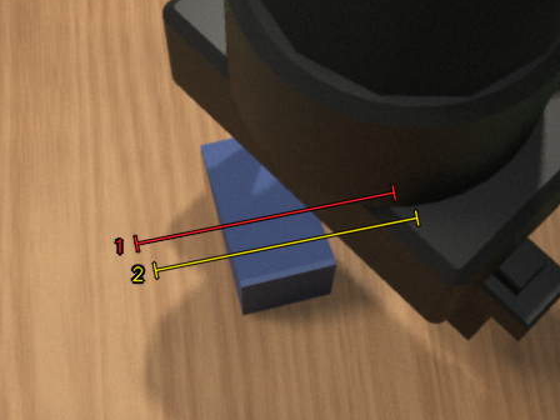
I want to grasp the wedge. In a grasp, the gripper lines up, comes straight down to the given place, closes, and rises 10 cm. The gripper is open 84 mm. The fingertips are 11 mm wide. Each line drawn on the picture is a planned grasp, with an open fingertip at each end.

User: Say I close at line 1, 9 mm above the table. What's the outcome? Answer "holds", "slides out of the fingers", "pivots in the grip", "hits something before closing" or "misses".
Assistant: holds
